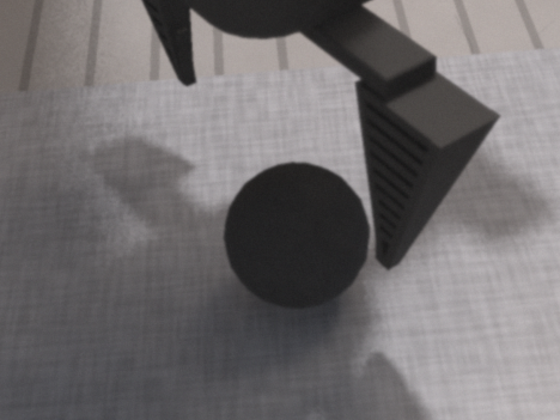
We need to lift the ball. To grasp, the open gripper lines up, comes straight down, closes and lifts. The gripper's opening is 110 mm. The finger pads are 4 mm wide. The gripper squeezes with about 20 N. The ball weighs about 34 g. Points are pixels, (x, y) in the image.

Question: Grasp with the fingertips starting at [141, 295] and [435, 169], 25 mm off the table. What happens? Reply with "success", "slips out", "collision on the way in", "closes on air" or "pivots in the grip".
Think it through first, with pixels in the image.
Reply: Way in: clear.
The fingers overlap it by 23 mm from their tips.
Width at the pads: 46 mm
Once gripped, the pads press on it about 5° from head-on.
Weight: about 34 g
Center of mass: [297, 235], 2 mm horizontally from the middle of where it's gripped
The pads can hold that.
Answer: success
